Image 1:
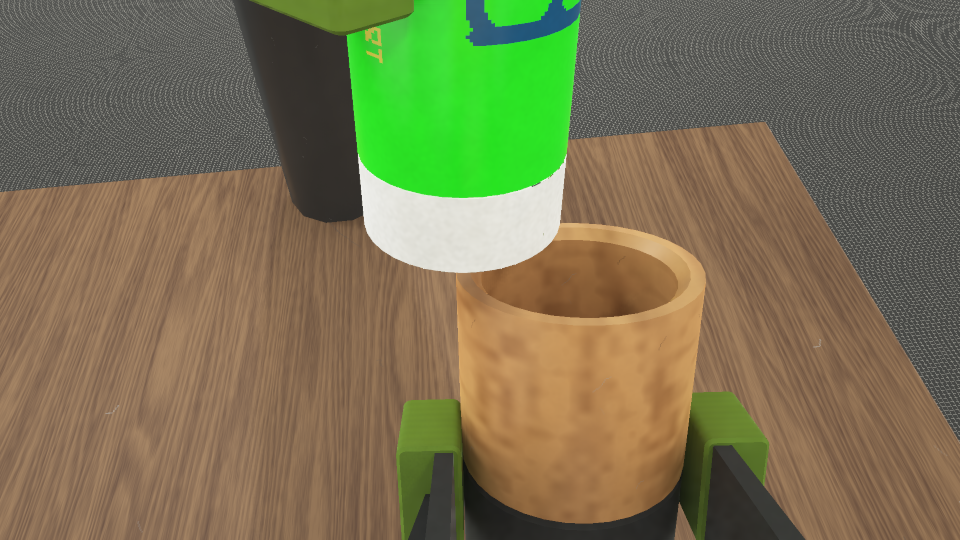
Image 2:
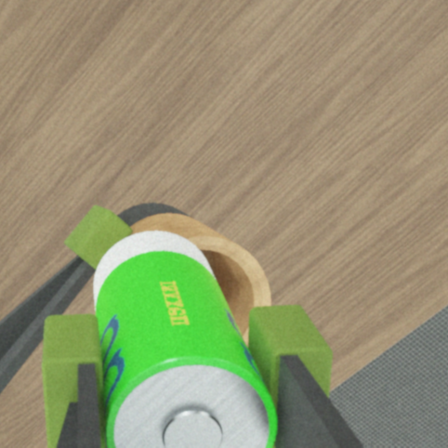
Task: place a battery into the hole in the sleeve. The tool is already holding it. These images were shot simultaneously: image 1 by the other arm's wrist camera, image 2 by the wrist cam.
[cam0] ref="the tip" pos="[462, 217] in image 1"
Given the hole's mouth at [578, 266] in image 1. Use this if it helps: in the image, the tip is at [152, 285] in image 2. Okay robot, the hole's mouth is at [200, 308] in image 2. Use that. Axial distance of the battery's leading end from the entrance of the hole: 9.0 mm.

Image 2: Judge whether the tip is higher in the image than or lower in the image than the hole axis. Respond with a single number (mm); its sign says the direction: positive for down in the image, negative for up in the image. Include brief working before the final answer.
Tip at [152, 285], hole at [200, 308]
Gap along the axis ≈ 9.0 mm
Pushed straight in, it lands at [143, 274]
Its miss has a component of 35.3 px up in the image
Scale that way ≈ 4.11 px/mm
Offset = 35.3 / 4.11 = 8.6 mm
=> -8.6
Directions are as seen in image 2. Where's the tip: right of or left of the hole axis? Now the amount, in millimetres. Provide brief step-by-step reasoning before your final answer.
Tip at [152, 285], hole at [200, 308]
Gap along the axis ≈ 9.0 mm
Pushed straight in, it lands at [143, 274]
Its miss has a component of 58.1 px left
Scale that way ≈ 4.15 px/mm
Offset = 58.1 / 4.15 = 14.0 mm
=> 14.0 mm left
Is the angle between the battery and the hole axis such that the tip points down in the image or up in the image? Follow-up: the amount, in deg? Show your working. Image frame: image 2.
Tip at [152, 285]
50 mm back along its center line: [191, 432]
If it were straight, that would be at [232, 378]
The difference has a component of 55.6 px down in the image
At about 6.29 px/mm, that's 55.6 / 6.29 = 8.8 mm
Its rear end leans asin(8.8 / 50) = 10° that way, so its tip points up in the image
=> 10 deg up
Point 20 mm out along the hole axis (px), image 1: [583, 127]
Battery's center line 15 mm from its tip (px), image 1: [462, 112]
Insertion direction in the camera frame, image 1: [0.02, 0.91, 0.42]
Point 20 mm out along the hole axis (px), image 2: [230, 337]
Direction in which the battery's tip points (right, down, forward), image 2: [0.01, -0.33, 0.94]
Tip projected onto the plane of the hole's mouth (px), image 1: [464, 277]
